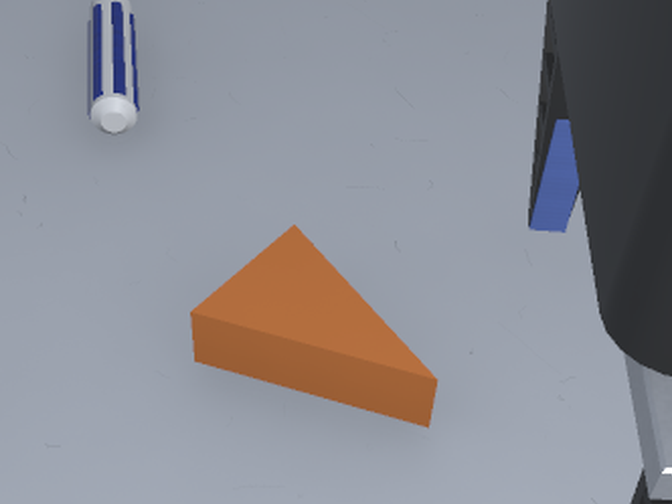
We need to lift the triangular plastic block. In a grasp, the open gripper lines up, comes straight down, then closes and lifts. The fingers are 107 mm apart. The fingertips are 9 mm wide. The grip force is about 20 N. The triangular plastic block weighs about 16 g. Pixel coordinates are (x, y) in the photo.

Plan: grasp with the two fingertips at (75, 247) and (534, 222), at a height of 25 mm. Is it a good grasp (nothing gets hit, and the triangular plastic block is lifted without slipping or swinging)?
No
